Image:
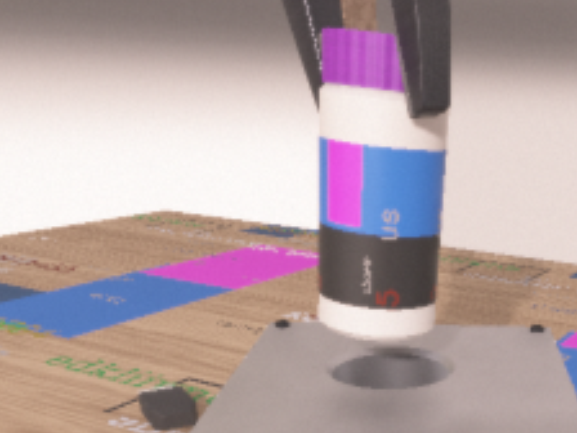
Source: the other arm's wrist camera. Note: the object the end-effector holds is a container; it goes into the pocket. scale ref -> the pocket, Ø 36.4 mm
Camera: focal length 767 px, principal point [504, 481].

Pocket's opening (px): [390, 366]
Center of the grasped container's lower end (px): [377, 325]
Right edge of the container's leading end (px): [427, 329]
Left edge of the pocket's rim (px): [331, 367]
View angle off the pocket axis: 70.7 deg
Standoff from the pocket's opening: 14.1 mm
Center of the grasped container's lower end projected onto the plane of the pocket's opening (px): [378, 370]

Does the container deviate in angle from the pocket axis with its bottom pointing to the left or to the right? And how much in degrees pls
4.2 deg left

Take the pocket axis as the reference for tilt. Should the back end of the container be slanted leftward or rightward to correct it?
It should be slanted leftward.

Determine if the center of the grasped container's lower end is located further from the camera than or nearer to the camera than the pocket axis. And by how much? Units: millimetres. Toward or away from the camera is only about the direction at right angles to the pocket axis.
Can't tell exactly from this view: somewhere between 11.0 mm nearer and 1.0 mm nearer. A closer look or another angle would help.
